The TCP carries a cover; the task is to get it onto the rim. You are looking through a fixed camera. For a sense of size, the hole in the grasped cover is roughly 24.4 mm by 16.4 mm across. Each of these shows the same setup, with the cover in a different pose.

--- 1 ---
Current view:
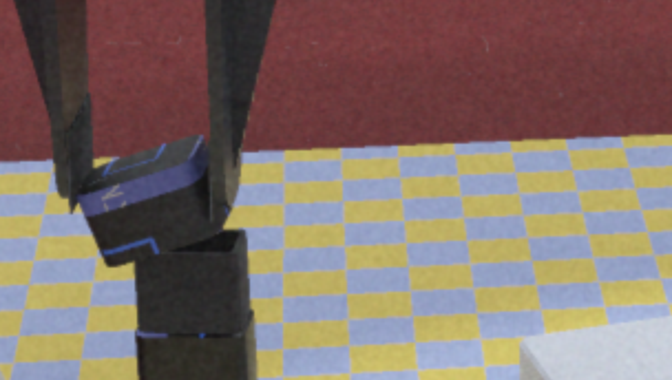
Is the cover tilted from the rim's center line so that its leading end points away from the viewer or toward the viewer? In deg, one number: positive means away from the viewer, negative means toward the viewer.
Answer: -4.6
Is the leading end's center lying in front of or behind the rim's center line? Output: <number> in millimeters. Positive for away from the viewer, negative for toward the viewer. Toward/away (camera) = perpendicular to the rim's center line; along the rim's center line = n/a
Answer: -18.0

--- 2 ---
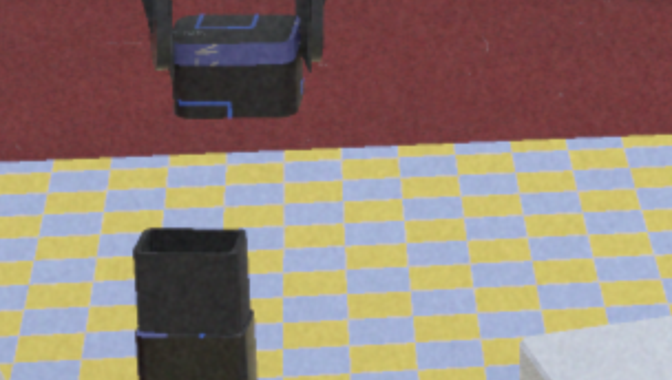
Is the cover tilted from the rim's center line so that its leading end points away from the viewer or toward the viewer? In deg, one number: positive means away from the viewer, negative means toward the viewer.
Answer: +1.0
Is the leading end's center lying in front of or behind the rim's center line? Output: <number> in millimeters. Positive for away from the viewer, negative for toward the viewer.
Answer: +4.2

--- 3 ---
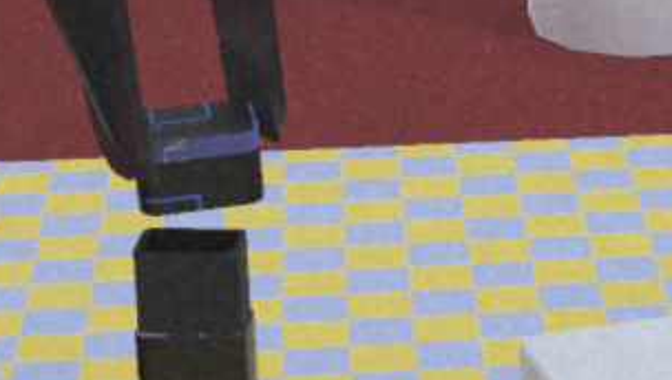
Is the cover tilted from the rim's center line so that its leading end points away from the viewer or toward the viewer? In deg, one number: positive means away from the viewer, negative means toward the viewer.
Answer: +2.9
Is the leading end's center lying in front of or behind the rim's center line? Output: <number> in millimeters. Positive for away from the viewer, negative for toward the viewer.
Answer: +0.8

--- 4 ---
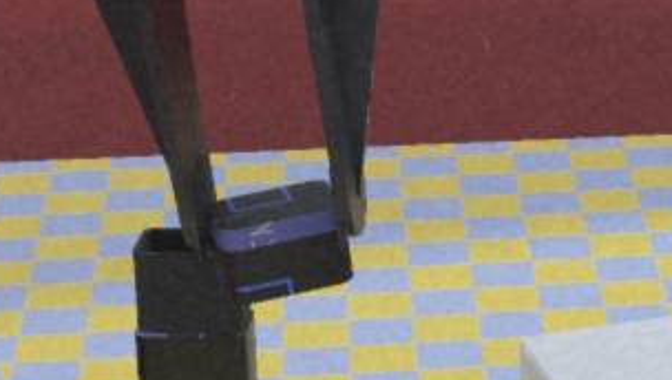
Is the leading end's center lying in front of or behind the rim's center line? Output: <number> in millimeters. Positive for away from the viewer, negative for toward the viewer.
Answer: -28.7

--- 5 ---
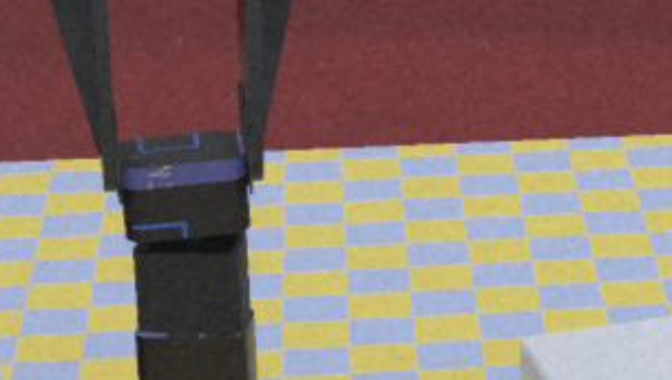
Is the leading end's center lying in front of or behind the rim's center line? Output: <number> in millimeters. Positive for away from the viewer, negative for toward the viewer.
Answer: -2.4

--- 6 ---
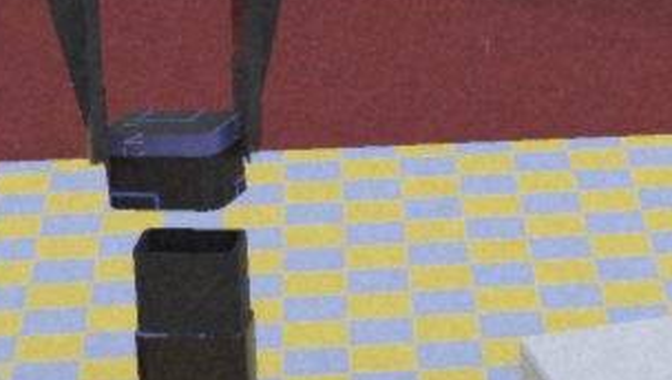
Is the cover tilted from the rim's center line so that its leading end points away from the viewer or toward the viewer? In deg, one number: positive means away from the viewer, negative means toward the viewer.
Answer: -5.1
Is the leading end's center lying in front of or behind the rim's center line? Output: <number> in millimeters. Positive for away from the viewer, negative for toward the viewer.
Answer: -0.7

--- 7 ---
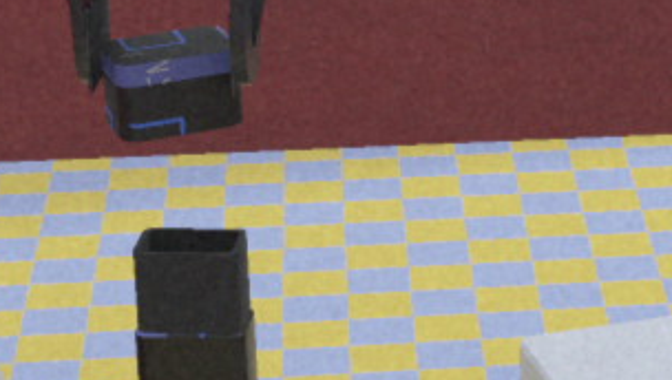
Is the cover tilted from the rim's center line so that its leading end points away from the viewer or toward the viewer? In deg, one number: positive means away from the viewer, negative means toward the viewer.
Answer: -0.4
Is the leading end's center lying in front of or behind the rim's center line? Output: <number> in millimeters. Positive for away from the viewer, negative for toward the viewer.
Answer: -3.5
